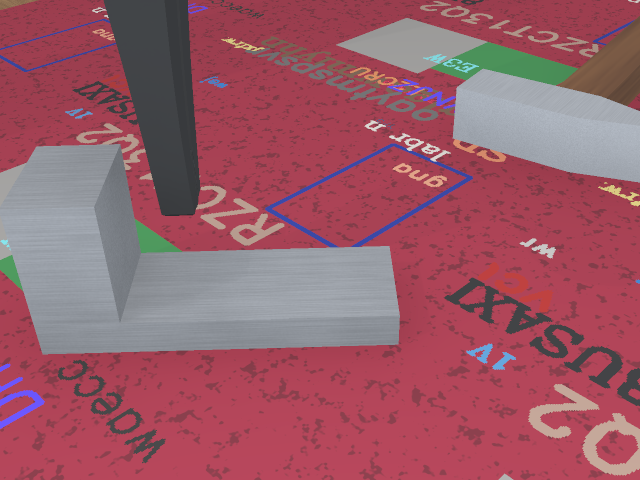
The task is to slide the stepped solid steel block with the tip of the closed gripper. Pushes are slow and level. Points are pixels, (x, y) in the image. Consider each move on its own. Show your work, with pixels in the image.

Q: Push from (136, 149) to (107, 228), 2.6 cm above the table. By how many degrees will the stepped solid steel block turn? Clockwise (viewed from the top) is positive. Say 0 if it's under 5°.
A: Center of mass: (159, 269)
Looking along the push, its line passes 1.8 cm right of the center of mass.
Pushing on the right turns it counterclockwise.
Answer: -14

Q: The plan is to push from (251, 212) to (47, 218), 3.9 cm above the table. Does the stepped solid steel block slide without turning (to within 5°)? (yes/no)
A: Center of mass: (159, 269)
The line of the push goes through the center of mass.
That leaves almost no lever to turn it.
Answer: yes
